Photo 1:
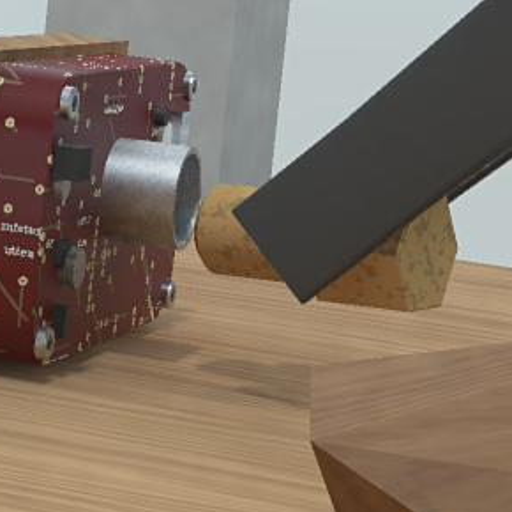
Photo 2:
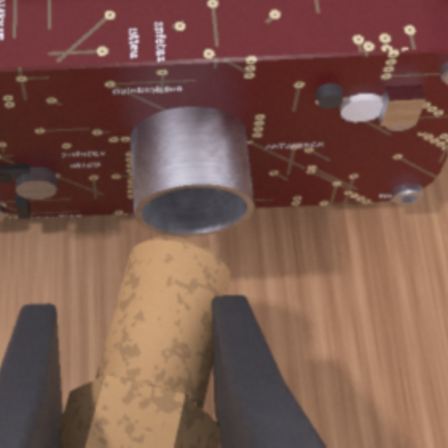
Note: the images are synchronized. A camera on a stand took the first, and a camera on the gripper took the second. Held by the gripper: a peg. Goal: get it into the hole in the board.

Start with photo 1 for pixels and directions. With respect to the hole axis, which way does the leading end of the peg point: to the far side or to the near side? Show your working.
If it were straight, the peg would be seen about 76° from end-on
It's seen about 59° from end-on
Its rear end leans 76 - 59 = 17° to the near side, so its leading end points to the far side
=> Far side
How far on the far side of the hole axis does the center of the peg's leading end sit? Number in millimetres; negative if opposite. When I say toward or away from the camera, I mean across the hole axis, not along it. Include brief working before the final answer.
Photo 1: leading end at x=213, y=227, hole at x=187, y=198
Photo 2: leading end at x=182, y=257, hole at x=194, y=211
Let g be the gap along the axis, d the offset away from photo 1's camera, and s the offset downward in photo 1
s ≈ 5.0 mm
In photo 1 it looks 5.8 mm out along the axis: 0.97 g + 0.26 d = 5.8
In photo 2 it looks -2.7 mm across the axis (right is positive): 0.98 d - 0.18 s = -2.7
Solving: g = 6.5 mm, d = -1.8 mm
=> -1.8
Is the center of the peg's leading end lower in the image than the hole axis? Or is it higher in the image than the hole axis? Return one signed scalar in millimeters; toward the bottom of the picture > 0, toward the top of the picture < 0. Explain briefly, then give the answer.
Leading end at x=213, y=227, hole at x=187, y=198
Gap along the axis ≈ 6.5 mm
Pushed straight in, it lands at x=181, y=223
Its miss has a component of 25.0 px toward the bottom of the picture
Scale that way ≈ 4.99 px/mm
Offset = 25.0 / 4.99 = 5.0 mm
=> 5.0
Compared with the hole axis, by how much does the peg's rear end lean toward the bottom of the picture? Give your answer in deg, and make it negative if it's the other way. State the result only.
-2
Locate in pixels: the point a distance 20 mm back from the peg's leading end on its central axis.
x=300, y=237
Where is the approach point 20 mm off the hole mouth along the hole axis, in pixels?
x=284, y=212
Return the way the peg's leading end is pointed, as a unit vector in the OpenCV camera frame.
[-0.78, -0.05, 0.62]
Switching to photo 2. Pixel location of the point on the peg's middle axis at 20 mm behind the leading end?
x=156, y=364
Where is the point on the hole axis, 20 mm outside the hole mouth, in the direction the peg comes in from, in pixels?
x=203, y=321
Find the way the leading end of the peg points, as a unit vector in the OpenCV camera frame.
[0.25, -0.77, 0.58]
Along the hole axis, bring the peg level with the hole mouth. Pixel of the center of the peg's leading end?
x=180, y=223
